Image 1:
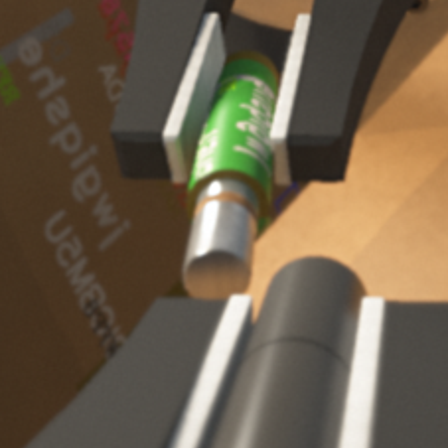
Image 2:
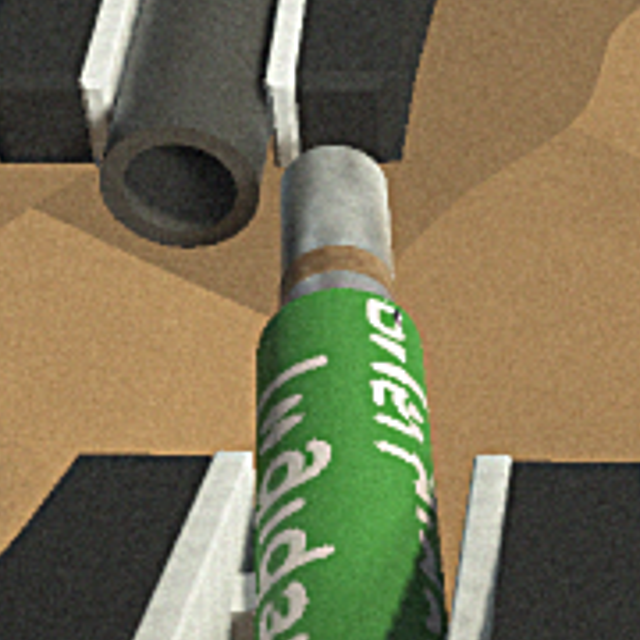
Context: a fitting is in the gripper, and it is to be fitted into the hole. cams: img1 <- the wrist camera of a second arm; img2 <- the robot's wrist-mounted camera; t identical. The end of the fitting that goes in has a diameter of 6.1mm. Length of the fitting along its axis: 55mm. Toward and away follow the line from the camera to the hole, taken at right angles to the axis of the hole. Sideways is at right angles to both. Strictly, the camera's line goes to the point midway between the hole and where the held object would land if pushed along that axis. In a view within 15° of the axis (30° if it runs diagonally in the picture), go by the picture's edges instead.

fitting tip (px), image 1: [217, 278]
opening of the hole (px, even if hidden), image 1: [316, 303]
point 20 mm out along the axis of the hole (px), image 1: [336, 224]
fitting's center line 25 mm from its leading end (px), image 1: [233, 168]
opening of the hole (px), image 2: [179, 188]
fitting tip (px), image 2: [332, 188]
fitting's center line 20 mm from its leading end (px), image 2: [342, 415]
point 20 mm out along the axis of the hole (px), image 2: [127, 440]
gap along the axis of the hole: 1.9 mm
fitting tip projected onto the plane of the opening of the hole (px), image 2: [335, 167]
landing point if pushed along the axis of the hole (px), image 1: [213, 286]

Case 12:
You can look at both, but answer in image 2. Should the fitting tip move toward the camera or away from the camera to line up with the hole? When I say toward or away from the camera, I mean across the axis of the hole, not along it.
away

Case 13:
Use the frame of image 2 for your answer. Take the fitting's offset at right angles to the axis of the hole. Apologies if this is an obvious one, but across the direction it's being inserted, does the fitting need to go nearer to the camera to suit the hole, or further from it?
further

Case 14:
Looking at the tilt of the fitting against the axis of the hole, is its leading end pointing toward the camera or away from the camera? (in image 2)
away

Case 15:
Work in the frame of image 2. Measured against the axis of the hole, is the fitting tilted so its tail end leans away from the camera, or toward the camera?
toward

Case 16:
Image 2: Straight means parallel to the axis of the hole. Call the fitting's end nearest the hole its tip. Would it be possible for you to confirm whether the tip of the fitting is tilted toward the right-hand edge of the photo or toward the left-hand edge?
It is tilted toward the left-hand edge.

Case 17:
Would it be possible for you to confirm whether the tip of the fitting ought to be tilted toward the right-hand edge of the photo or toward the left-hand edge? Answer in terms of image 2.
It ought to be tilted toward the right-hand edge.
